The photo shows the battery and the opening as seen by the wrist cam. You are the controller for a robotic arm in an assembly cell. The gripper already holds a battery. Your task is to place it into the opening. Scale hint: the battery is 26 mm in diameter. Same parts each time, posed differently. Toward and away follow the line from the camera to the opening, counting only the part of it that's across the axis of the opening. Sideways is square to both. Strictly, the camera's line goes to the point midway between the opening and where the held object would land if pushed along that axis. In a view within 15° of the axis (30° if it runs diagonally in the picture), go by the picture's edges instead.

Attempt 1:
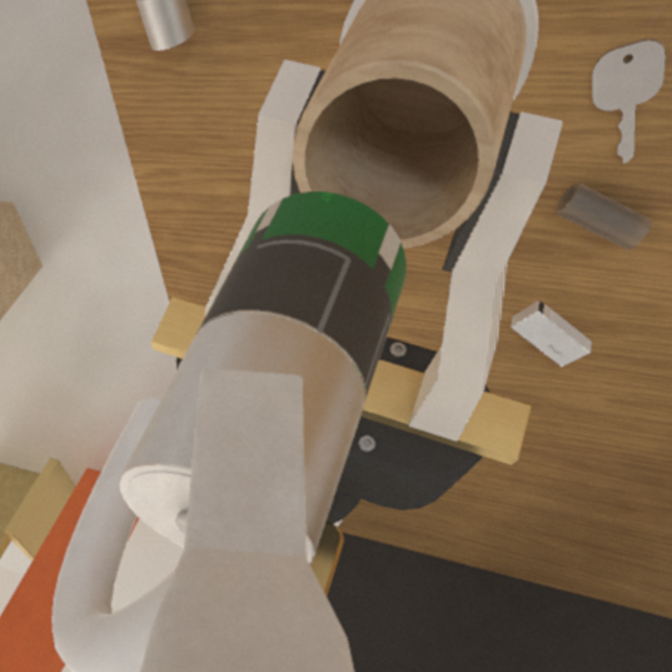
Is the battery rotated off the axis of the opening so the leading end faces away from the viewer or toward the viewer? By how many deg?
1 deg away

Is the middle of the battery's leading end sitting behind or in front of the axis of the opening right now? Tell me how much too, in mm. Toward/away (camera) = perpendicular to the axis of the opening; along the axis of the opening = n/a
8.8 mm behind

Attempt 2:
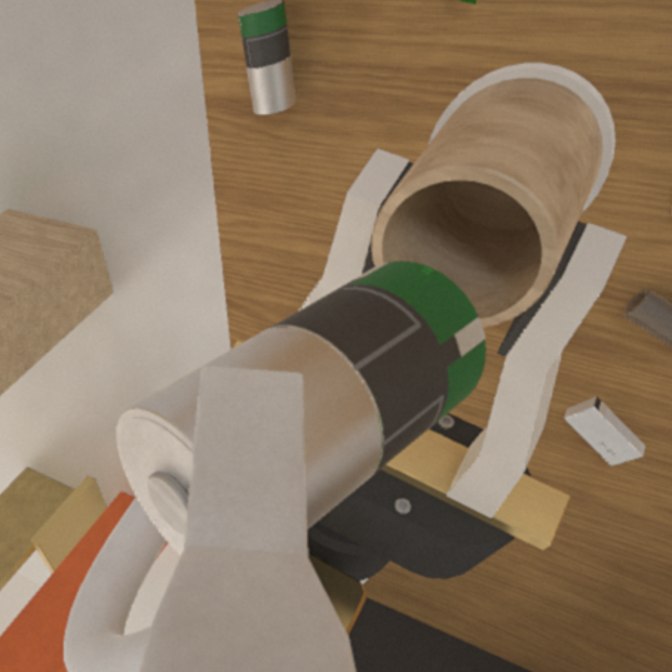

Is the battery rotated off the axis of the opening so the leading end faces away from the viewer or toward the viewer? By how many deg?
4 deg away

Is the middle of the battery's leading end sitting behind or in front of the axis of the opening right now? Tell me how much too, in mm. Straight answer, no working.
2.2 mm behind

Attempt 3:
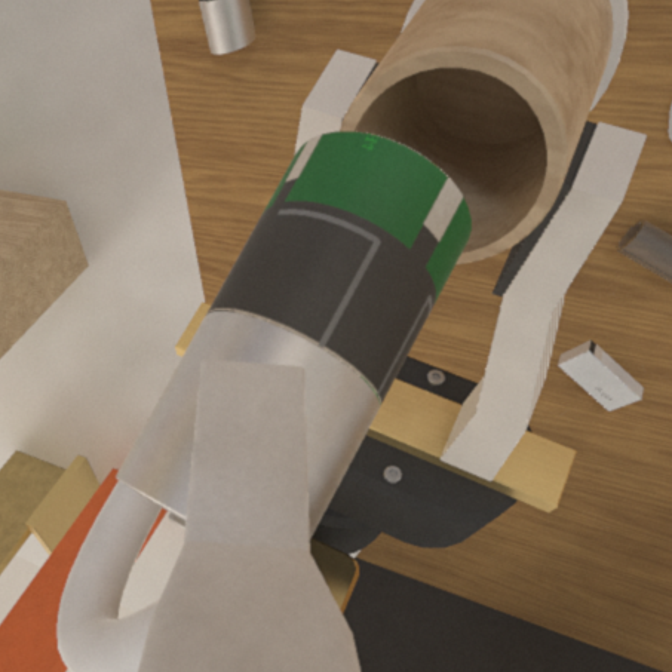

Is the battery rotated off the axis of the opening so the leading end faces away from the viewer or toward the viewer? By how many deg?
22 deg toward

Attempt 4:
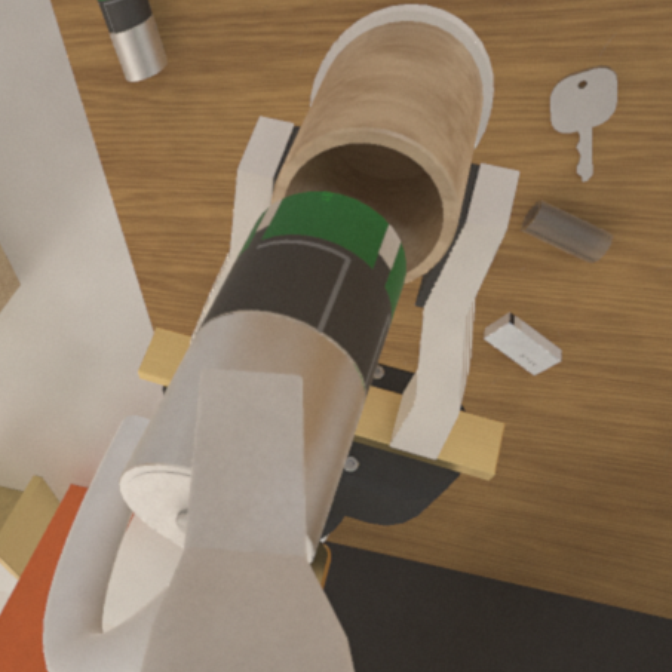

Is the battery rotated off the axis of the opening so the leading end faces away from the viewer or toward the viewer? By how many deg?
0 deg

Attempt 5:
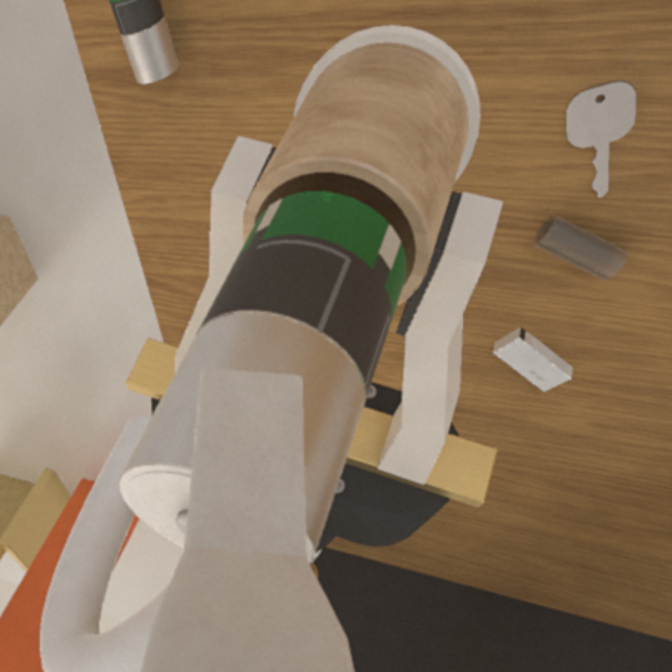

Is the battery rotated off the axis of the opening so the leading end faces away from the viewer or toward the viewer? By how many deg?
0 deg

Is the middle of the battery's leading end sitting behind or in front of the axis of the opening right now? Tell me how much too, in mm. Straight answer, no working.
0.0 mm

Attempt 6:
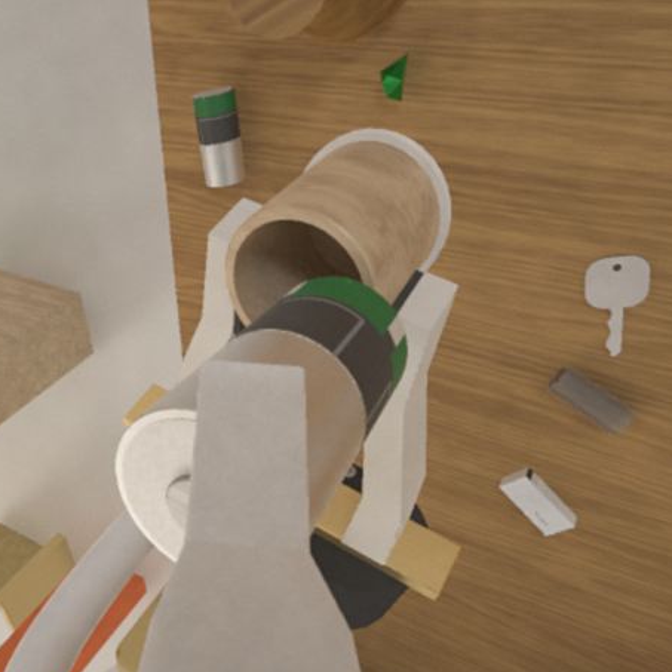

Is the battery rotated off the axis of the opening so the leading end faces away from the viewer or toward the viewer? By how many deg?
12 deg away

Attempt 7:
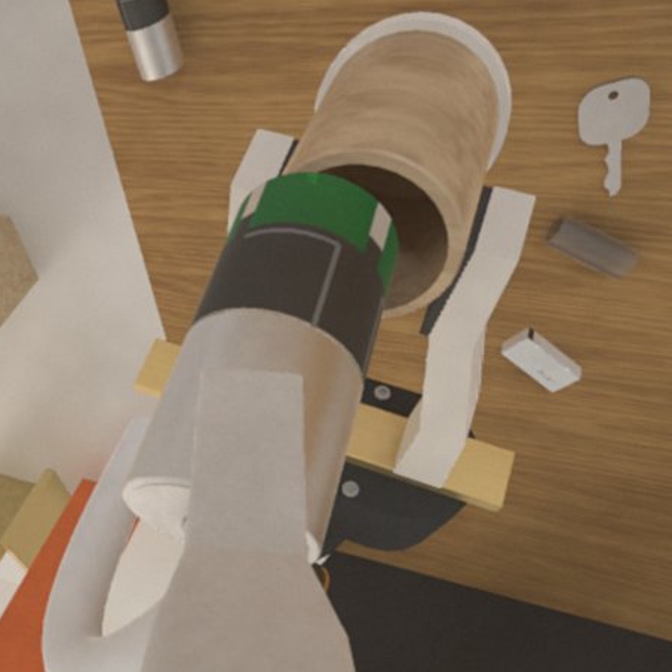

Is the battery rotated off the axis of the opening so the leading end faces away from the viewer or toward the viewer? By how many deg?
4 deg toward

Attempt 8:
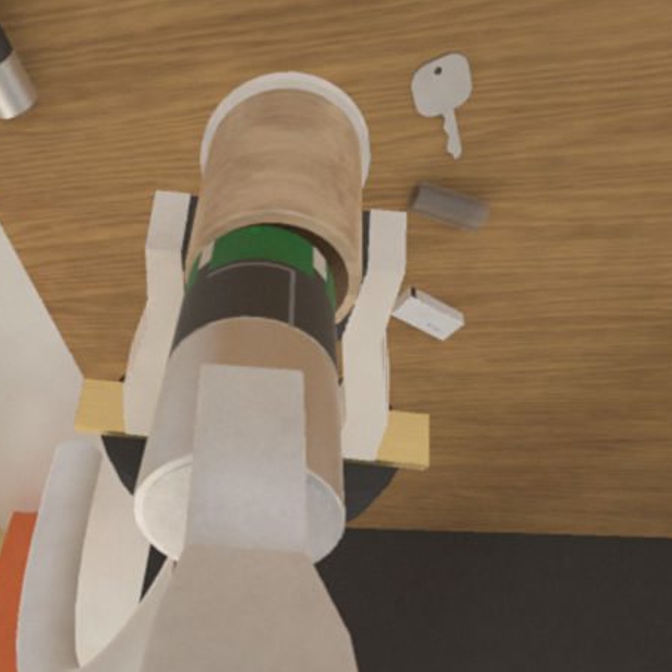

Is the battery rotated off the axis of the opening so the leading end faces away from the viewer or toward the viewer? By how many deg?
13 deg away

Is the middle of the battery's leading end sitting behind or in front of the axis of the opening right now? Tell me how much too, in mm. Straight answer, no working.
0.1 mm in front
